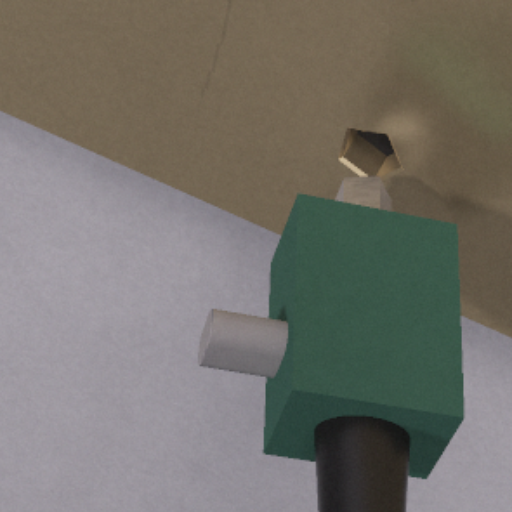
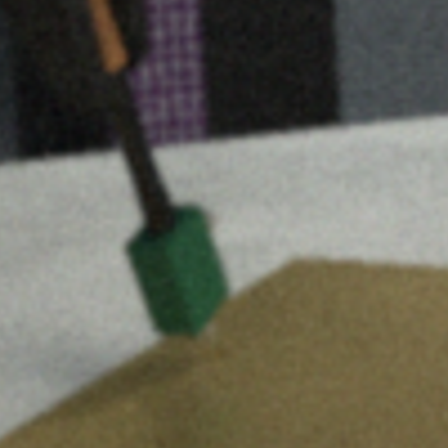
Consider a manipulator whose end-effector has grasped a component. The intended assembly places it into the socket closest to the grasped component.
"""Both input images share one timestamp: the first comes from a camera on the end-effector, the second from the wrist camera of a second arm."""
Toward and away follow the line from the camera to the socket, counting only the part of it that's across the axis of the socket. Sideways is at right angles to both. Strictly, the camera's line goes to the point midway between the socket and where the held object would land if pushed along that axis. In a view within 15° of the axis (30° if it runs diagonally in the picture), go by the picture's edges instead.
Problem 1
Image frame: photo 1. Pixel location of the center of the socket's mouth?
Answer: x=370, y=155
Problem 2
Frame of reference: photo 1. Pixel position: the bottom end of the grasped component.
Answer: x=362, y=192
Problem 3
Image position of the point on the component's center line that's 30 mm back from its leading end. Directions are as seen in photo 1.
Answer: x=362, y=492
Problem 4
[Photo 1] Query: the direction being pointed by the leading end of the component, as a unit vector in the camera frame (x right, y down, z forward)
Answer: [0.00, -0.84, 0.54]
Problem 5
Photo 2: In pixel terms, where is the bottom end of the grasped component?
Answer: x=202, y=337
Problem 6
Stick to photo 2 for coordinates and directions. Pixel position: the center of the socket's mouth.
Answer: x=213, y=352
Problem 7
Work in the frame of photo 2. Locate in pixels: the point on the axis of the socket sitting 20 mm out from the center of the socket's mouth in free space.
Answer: x=206, y=245
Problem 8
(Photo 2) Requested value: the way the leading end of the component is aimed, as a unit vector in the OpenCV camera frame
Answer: [0.29, 0.90, 0.32]
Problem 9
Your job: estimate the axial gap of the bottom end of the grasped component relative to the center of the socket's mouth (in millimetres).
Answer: 3 mm
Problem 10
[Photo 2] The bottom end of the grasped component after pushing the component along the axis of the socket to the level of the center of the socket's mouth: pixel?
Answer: x=203, y=352
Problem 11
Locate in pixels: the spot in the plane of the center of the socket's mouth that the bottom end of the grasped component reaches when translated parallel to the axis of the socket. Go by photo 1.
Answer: x=373, y=173
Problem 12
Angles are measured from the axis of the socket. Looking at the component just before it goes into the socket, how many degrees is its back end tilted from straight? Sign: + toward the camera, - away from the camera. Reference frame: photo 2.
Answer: +18°
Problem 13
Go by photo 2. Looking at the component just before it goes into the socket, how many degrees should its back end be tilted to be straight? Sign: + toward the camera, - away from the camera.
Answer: -18°
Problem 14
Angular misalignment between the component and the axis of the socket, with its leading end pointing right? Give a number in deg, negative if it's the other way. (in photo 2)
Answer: +14
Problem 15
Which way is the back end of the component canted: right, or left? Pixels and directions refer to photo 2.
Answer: It's canted left.
